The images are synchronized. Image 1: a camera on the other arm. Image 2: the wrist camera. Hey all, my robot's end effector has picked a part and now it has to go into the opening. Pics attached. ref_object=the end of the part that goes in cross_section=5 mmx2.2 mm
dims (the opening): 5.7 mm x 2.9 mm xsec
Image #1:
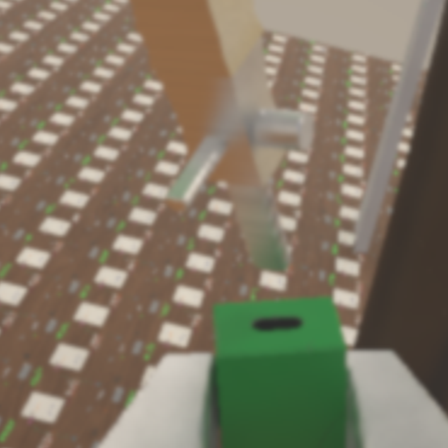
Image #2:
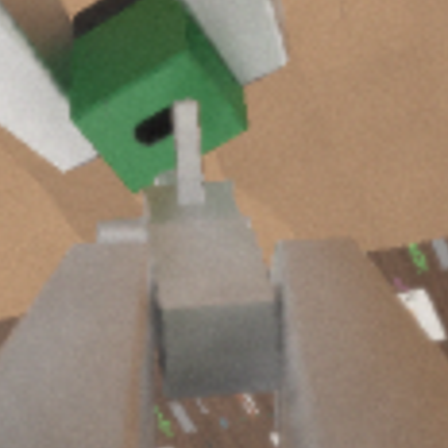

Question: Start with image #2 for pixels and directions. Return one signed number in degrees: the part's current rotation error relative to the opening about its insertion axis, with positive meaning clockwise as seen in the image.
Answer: 31

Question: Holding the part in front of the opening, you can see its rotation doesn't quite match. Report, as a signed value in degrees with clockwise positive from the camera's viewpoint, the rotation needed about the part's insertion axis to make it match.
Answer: -31 degrees

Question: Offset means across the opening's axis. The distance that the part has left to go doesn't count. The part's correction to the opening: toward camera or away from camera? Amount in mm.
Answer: Toward camera, 2.4 mm.

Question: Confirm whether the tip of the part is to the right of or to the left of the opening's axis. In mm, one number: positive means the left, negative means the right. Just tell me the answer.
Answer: -1.7

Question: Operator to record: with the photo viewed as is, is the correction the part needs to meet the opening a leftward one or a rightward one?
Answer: Leftward

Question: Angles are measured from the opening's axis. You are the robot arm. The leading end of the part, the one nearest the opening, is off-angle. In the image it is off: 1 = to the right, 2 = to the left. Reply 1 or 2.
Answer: 2

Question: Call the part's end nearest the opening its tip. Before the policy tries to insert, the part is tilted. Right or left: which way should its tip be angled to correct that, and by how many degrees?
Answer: Right, 2 degrees

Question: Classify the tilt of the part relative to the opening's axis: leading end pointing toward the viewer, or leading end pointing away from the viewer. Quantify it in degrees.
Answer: away, 20°

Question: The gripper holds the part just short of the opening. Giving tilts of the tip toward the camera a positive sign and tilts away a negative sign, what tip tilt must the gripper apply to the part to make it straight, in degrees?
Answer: +20°

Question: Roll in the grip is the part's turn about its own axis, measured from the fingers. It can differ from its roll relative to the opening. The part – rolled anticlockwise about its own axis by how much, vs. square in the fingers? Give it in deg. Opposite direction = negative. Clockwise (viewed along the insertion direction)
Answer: 2
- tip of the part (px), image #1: (272, 264)
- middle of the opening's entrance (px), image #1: (277, 323)
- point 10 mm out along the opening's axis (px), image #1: (275, 243)
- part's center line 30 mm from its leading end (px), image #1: (203, 39)
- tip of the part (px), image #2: (179, 178)
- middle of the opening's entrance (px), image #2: (159, 126)
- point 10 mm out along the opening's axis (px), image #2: (162, 182)
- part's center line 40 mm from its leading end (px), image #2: (211, 306)
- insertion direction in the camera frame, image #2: [-0.03, -0.55, 0.83]
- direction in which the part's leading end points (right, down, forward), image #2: [-0.05, -0.23, 0.97]
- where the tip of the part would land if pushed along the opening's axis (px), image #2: (177, 145)
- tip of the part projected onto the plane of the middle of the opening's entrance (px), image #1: (273, 310)

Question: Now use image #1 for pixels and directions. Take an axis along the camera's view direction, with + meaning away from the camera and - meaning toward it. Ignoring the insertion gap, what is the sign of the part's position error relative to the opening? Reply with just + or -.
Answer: +

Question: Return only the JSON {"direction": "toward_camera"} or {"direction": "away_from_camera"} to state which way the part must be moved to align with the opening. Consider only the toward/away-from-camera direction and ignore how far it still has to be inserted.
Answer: {"direction": "toward_camera"}
